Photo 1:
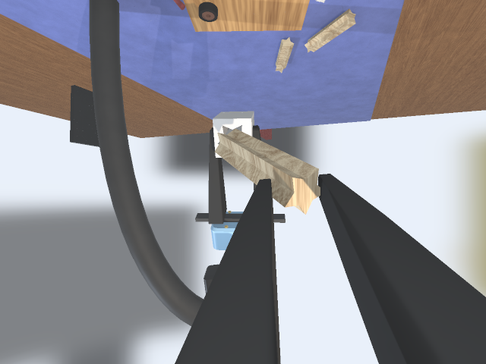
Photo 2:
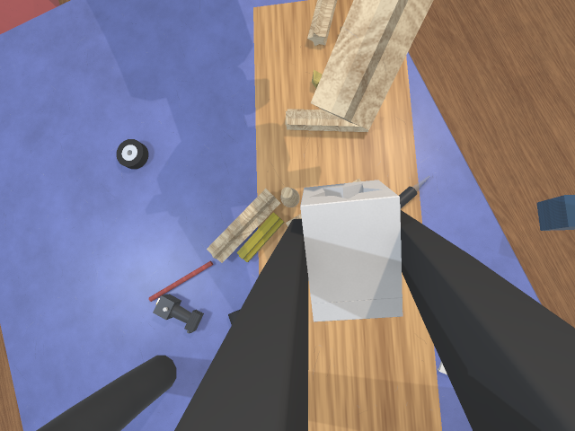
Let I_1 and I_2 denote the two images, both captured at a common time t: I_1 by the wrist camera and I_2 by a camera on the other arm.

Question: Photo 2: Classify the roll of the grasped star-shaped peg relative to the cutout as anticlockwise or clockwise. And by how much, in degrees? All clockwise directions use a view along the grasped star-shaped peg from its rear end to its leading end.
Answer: anticlockwise, 5.1°
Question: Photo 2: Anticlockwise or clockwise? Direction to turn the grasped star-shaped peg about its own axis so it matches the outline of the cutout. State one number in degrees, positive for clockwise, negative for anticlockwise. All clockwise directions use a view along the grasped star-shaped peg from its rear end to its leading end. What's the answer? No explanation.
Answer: 5.1
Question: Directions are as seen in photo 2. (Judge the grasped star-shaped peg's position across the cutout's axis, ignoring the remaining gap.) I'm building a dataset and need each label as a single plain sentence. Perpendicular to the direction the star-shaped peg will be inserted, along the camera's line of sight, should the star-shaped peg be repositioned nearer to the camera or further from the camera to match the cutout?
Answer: It should be repositioned nearer to the camera.
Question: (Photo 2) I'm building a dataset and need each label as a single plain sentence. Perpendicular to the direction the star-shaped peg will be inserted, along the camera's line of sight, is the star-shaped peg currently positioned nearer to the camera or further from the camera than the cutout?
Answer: It is positioned further from the camera.
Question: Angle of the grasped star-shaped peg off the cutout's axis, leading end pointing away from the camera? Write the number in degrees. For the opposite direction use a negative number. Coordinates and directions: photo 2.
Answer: 0.0
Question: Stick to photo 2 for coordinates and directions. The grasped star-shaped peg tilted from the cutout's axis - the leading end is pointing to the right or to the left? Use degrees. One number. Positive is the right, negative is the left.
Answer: -30.3
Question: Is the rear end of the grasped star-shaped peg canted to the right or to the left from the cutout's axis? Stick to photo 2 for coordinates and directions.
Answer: right
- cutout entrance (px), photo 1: x=232, y=138
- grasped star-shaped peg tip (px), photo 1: x=228, y=143
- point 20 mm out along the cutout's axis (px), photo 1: x=230, y=143
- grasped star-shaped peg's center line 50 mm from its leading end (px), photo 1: x=252, y=158
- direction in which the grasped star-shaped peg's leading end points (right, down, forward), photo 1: [-0.44, -0.37, 0.82]
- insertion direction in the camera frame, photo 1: [0.07, -0.39, 0.92]
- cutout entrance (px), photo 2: x=344, y=191
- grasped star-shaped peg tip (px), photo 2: x=338, y=116
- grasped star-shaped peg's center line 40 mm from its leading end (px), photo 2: x=380, y=25
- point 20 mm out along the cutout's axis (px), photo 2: x=341, y=149
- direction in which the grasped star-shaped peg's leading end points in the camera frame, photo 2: [-0.39, 0.86, 0.32]
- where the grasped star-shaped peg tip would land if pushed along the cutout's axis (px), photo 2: x=344, y=189
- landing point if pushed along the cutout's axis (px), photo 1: x=232, y=135
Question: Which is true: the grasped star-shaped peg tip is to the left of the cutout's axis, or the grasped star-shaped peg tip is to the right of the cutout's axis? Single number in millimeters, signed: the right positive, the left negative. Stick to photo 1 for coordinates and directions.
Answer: 0.0
